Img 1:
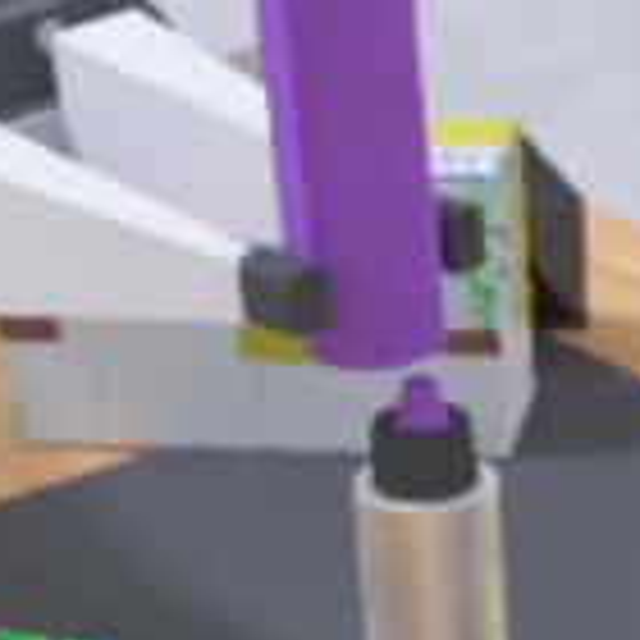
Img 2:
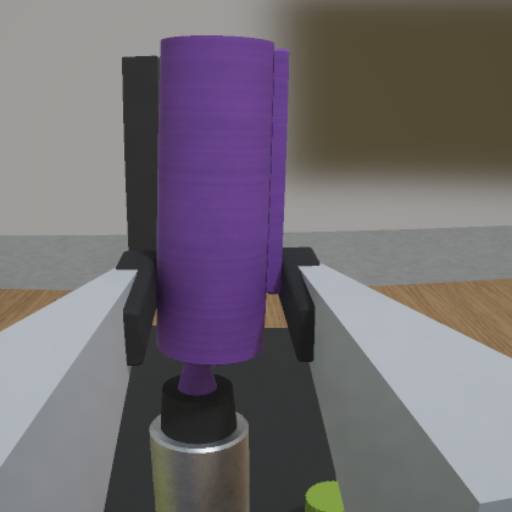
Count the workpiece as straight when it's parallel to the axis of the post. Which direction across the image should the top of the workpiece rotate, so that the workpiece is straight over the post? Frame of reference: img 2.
Left

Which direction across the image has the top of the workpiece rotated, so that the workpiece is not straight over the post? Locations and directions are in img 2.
Right

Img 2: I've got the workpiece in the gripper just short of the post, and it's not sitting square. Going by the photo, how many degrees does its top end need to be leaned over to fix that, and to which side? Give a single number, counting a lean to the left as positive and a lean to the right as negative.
2.7°

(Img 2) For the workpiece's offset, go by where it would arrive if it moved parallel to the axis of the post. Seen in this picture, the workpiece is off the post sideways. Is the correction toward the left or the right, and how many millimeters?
Toward the left, 2.7 mm

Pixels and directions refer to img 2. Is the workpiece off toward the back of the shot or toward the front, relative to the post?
Toward the front

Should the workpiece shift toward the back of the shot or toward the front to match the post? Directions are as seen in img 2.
Toward the back
